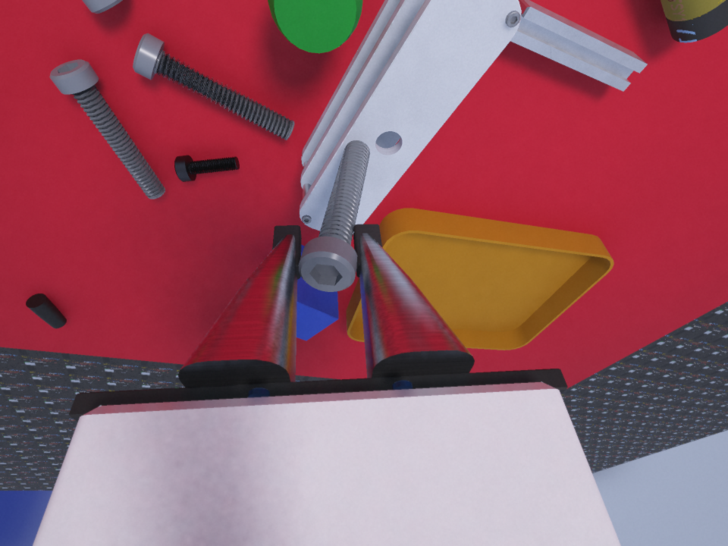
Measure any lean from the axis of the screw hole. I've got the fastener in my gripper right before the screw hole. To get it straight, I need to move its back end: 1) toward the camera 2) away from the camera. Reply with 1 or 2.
2

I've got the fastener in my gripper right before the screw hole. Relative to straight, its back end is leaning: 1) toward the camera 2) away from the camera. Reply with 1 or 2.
1

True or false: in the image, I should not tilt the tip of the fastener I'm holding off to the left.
False

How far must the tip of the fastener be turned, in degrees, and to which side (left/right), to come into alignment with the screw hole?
10 degrees, left

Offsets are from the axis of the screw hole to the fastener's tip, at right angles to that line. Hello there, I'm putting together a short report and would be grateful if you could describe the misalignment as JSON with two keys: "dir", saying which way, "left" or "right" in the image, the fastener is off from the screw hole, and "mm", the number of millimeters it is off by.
{"dir": "left", "mm": 14.8}

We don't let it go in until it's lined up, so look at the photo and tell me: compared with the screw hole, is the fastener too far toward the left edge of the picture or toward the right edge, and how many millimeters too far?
Toward the left edge, 14.8 mm

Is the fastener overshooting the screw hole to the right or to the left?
left
